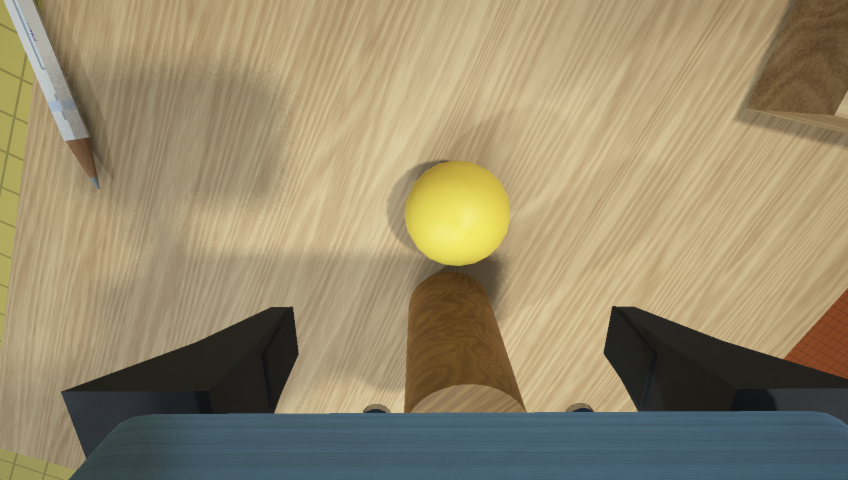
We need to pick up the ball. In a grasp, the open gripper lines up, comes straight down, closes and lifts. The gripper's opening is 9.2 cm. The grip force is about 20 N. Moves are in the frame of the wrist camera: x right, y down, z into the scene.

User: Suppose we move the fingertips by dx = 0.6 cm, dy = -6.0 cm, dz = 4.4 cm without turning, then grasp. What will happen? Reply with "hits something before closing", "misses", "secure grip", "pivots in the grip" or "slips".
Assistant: slips

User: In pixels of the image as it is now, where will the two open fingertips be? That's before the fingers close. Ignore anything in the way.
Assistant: (345, 157) and (574, 158)
